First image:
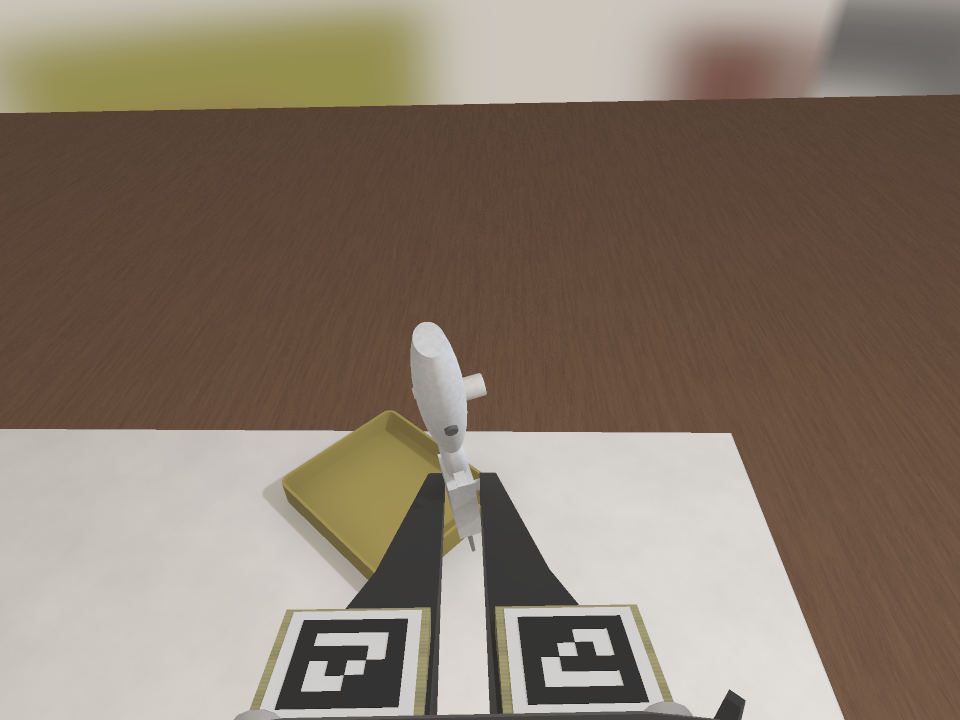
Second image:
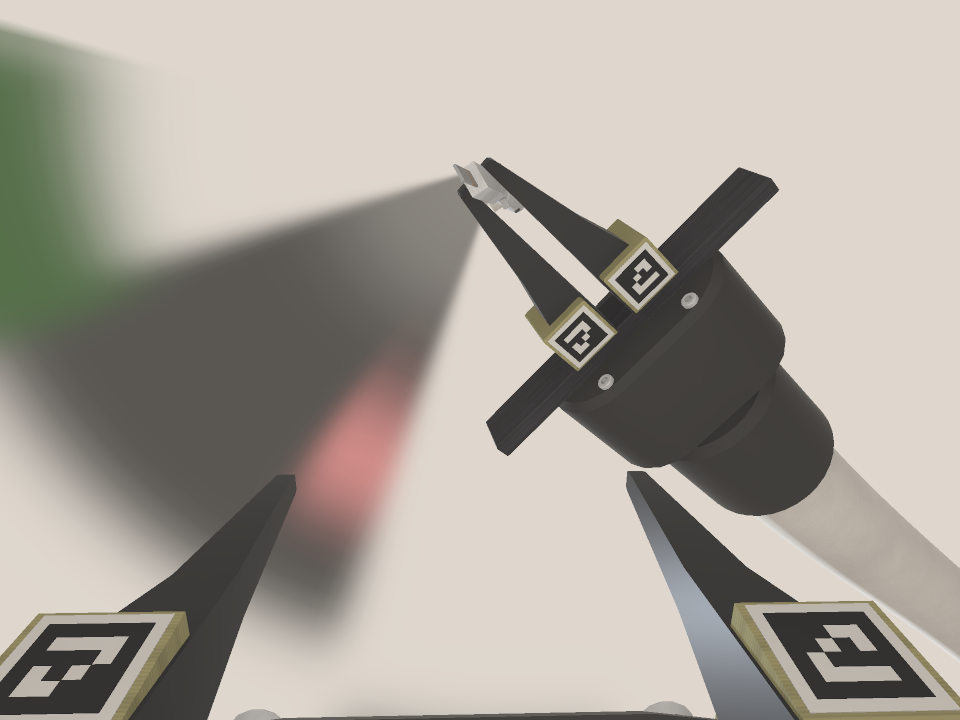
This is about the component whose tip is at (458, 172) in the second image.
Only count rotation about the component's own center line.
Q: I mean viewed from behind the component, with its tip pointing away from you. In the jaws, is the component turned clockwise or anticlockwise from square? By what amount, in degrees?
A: Anticlockwise, 15.9 degrees
